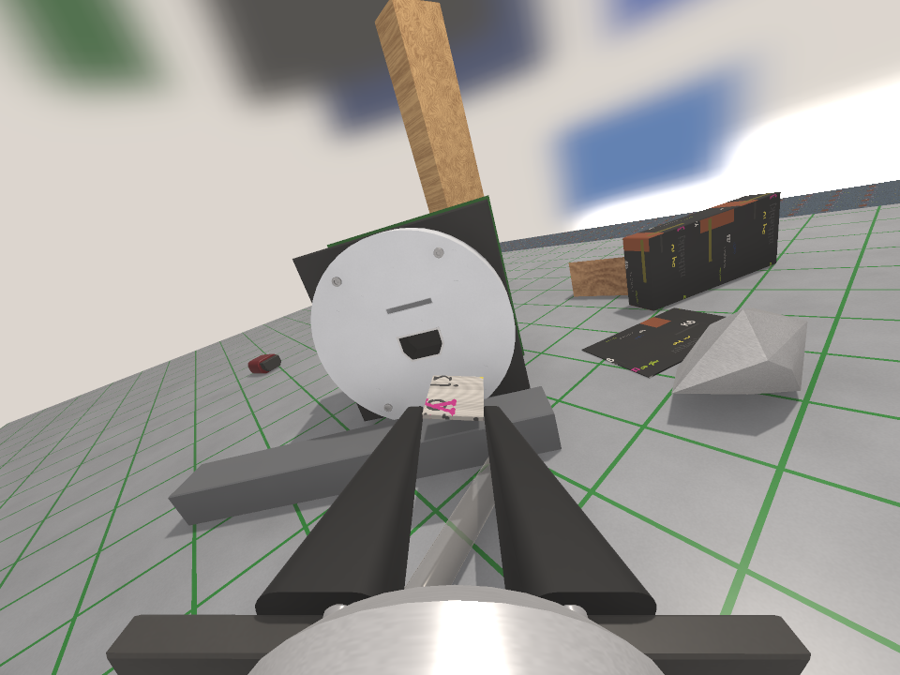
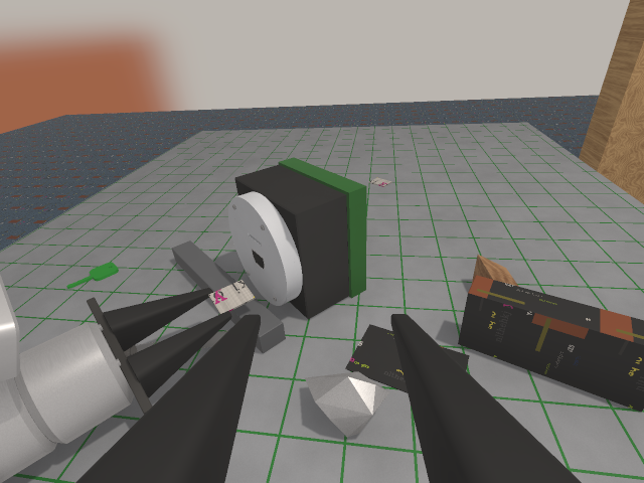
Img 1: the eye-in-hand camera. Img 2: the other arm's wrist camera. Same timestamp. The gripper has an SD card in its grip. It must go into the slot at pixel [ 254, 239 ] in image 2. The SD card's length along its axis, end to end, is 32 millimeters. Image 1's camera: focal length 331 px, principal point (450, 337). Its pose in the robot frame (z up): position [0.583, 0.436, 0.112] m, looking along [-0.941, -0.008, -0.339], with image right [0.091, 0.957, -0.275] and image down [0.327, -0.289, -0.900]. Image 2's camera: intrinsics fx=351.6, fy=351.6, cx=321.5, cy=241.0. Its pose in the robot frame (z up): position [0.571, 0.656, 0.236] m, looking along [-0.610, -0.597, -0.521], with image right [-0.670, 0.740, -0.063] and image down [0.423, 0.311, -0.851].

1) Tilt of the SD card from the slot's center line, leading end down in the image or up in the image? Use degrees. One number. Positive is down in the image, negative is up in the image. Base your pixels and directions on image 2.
0
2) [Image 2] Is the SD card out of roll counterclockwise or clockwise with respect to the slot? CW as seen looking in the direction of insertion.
Clockwise
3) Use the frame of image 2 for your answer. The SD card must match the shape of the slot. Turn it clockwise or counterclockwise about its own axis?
Counterclockwise
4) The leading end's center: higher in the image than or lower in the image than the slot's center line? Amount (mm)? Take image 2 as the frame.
38.7 mm lower
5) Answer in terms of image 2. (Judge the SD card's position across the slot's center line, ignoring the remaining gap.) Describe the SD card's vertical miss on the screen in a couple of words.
Too far down
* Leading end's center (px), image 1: (458, 377)
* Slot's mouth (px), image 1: (408, 306)
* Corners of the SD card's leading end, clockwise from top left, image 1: (433, 375), (483, 376), (483, 380), (433, 378)
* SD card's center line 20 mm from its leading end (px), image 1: (455, 400)
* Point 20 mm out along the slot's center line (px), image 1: (399, 319)
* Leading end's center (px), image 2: (248, 289)
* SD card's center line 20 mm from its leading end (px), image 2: (227, 298)
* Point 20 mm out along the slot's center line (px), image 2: (234, 247)
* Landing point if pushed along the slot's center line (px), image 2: (269, 278)
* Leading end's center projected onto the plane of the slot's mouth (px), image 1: (460, 357)
